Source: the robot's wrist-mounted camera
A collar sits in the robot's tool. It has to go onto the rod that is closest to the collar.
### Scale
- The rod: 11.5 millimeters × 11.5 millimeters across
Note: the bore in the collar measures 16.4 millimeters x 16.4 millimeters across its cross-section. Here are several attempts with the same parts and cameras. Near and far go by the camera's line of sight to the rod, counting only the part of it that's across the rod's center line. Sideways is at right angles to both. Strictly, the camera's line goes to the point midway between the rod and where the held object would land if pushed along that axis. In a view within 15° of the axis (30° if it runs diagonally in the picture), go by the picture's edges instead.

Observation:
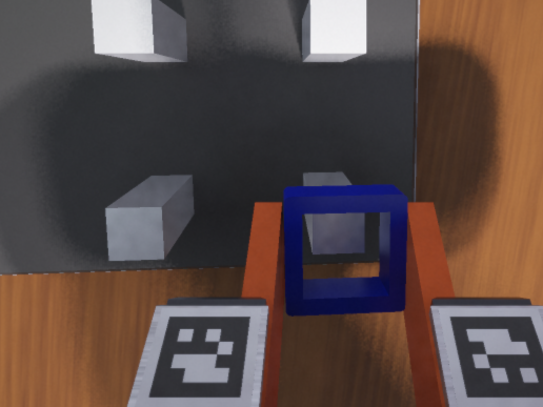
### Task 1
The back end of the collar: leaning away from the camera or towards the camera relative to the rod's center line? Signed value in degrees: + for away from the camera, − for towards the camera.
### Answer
0
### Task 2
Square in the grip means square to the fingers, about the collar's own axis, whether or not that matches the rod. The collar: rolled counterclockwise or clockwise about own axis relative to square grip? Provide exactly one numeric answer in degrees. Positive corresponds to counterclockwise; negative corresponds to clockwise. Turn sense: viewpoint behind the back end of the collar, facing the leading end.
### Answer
0
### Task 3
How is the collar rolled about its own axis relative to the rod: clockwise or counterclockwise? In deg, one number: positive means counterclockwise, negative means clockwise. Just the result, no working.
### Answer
0
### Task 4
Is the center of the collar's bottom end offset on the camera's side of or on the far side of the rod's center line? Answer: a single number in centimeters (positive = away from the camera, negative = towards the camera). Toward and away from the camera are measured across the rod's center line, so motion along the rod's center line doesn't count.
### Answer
0.04
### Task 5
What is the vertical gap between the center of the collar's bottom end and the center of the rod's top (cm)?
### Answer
0.67 cm

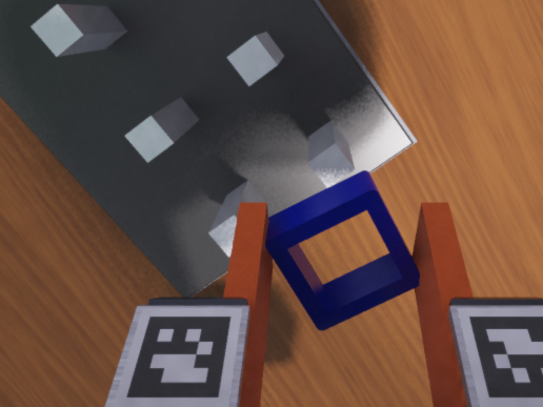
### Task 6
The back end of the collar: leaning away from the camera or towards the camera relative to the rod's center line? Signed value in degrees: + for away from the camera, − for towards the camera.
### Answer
5
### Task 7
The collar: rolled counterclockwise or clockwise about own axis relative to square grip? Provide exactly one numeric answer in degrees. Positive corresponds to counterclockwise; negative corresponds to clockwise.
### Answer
27
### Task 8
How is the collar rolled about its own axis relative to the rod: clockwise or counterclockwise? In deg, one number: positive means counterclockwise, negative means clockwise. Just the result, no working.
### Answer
-9
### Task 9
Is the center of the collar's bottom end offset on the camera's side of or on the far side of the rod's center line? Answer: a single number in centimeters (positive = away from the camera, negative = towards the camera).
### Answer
-0.48
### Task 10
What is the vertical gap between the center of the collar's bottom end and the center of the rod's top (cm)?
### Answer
6.95 cm

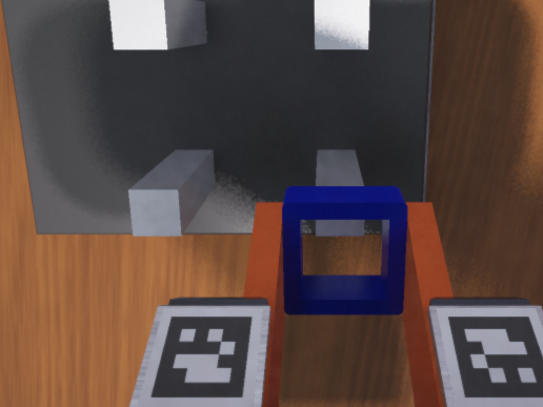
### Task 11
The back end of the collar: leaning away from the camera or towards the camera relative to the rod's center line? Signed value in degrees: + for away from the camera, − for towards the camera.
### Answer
0
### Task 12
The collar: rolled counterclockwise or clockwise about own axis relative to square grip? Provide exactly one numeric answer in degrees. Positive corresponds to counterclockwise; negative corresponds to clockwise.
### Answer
0
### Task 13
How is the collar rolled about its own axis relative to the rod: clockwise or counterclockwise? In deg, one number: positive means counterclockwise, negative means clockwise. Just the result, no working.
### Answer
0
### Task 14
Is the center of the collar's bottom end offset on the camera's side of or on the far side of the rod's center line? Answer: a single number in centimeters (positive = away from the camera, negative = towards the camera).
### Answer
0.00
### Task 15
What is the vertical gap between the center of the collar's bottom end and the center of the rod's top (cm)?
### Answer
1.50 cm

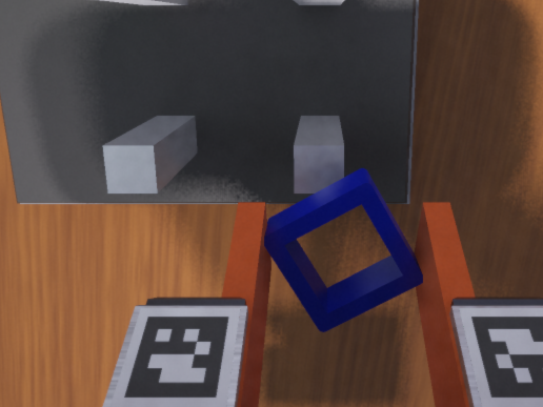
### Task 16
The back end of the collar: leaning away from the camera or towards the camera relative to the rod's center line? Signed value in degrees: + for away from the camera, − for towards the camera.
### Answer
0
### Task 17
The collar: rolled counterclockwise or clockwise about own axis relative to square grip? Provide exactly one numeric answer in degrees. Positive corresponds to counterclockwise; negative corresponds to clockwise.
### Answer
30
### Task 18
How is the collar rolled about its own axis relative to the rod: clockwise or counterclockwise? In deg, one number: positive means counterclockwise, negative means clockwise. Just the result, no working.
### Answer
30
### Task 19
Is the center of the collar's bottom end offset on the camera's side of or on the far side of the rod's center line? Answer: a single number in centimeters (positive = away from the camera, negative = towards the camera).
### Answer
1.07
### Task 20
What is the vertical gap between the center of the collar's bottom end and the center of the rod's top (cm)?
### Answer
1.53 cm

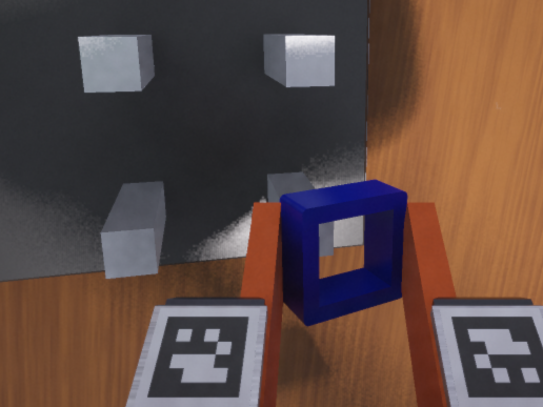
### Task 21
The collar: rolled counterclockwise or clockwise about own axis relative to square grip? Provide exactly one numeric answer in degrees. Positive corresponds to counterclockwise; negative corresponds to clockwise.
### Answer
0
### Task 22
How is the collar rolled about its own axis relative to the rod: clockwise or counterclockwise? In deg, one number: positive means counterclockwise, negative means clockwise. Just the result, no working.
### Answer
0
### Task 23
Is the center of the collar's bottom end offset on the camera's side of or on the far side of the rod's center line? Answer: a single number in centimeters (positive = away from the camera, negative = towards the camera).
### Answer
-0.79
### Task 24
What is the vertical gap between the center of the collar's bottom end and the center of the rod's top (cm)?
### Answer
2.26 cm

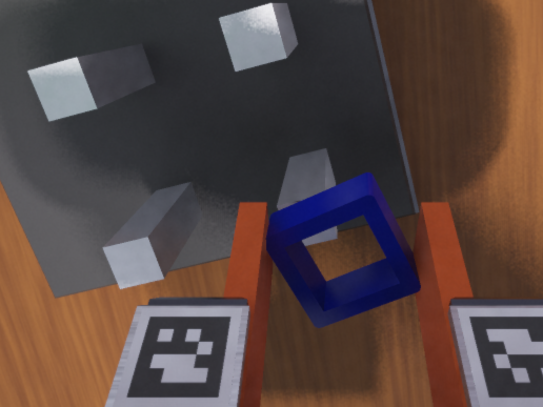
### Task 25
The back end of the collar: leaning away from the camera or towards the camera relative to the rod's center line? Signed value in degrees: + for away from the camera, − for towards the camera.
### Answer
6
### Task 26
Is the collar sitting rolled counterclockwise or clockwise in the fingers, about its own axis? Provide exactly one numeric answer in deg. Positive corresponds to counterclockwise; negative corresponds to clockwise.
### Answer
27
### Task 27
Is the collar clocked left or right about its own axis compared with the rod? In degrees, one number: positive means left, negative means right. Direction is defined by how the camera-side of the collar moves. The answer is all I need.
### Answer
12
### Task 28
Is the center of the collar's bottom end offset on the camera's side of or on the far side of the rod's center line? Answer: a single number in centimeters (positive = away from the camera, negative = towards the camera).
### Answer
-0.27
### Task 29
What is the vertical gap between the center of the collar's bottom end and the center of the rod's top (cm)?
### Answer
1.34 cm

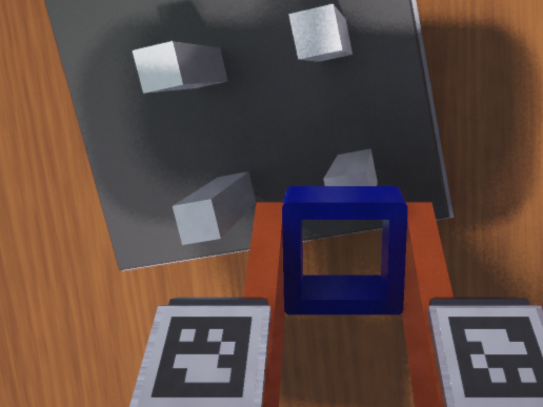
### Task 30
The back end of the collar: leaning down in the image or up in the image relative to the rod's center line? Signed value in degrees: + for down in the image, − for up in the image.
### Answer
5
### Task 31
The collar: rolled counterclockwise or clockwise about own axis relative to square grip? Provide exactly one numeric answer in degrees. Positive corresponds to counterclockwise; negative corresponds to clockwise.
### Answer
0
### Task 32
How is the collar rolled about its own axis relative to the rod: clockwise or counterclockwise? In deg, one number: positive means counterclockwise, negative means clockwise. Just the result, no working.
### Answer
-12
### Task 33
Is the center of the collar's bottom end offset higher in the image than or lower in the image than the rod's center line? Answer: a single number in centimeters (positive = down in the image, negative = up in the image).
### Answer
0.14
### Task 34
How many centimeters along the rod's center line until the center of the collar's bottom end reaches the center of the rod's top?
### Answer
Can't tell exactly from nearly end-on: about 2.60 to 4.10 cm. A side view would settle it.

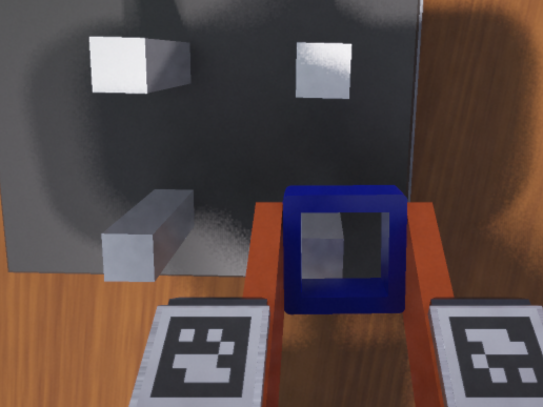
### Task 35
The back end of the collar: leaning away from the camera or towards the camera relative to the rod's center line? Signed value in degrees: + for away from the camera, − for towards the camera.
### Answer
-4
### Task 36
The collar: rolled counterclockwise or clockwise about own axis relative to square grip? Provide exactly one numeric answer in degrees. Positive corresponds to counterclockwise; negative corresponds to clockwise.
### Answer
0
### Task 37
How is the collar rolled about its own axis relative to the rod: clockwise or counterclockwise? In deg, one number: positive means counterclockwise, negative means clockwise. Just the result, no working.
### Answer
2
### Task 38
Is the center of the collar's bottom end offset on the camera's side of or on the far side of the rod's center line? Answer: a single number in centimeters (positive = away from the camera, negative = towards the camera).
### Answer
-0.90
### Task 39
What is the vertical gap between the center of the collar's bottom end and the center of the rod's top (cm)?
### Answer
1.08 cm
